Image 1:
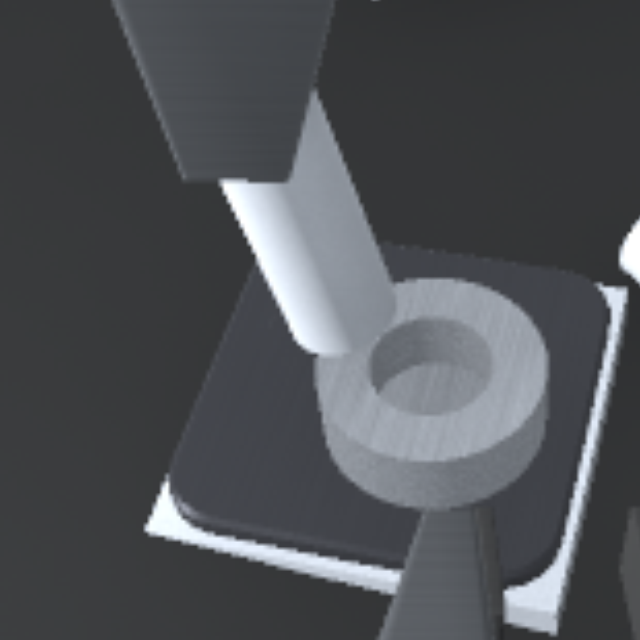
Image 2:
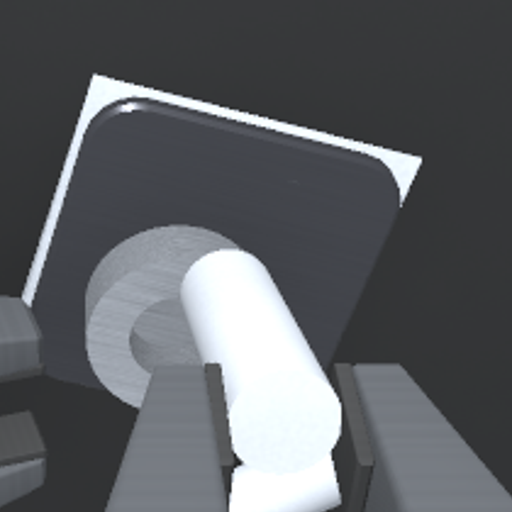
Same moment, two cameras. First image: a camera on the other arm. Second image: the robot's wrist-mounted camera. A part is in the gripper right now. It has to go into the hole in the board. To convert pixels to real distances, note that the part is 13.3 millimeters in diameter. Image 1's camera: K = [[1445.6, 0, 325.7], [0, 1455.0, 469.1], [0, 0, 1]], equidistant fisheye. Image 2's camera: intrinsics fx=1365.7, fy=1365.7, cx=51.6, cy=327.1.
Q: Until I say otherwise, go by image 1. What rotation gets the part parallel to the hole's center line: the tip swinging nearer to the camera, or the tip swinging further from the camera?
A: further
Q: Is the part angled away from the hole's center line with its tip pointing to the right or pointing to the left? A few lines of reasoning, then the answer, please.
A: Tip at (343, 312)
20 mm back along its center line: (292, 194)
If it were straight, that would be at (326, 193)
The difference has a component of 34.4 px to the left
At about 9.04 px/mm, that's 34.4 / 9.04 = 3.8 mm
Its rear end leans asin(3.8 / 20) = 11° that way, so its tip points to the right
Answer: right
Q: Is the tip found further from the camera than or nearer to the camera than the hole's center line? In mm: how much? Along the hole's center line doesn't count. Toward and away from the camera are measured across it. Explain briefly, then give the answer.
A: Image 1: tip at (343, 312), hole at (430, 365)
Image 2: tip at (226, 293), hole at (179, 339)
Let g be the gap along the axis, d the offset away from image 1's camera, and s the offset to the right in image 1
s ≈ -9.7 mm
In image 1 it looks 7.1 mm out along the axis: 0.63 g + 0.78 d + 0.03 s = 7.1
In image 2 it looks 7.6 mm across the axis (right is positive): 1.0 d - 0.1 s = 7.6
Solving: g = 3.5 mm, d = 6.6 mm
Answer: 6.6 mm further
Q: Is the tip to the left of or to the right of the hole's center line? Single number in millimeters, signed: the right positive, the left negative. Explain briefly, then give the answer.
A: Tip at (343, 312), hole at (430, 365)
Gap along the axis ≈ 3.5 mm
Pushed straight in, it lands at (346, 331)
Its miss has a component of 80.1 px to the left
Scale that way ≈ 8.27 px/mm
Offset = 80.1 / 8.27 = 9.7 mm
Answer: -9.7
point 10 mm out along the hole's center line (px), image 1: (426, 310)
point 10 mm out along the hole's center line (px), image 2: (185, 377)
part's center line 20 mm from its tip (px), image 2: (250, 346)
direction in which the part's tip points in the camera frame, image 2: [-0.04, -0.37, 0.93]
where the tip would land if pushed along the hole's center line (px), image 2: (223, 280)
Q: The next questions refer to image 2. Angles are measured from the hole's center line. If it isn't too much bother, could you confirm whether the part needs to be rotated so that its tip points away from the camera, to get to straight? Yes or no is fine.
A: No
